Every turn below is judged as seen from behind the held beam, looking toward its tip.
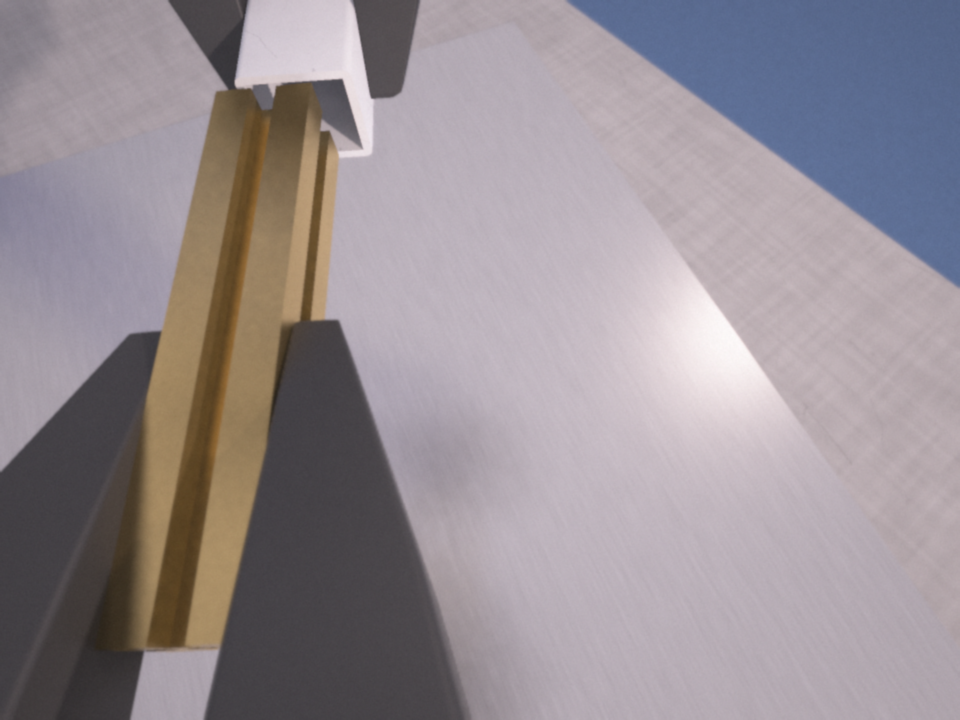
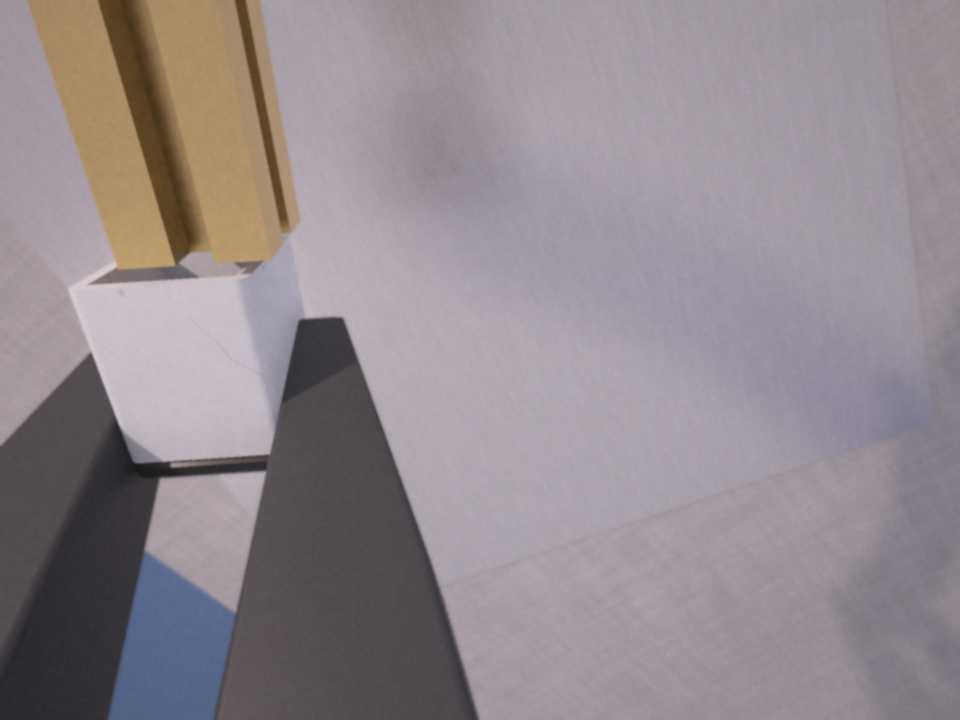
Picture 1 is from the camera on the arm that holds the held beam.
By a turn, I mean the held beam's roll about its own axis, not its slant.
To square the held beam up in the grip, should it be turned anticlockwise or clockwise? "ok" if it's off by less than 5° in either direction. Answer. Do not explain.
ok
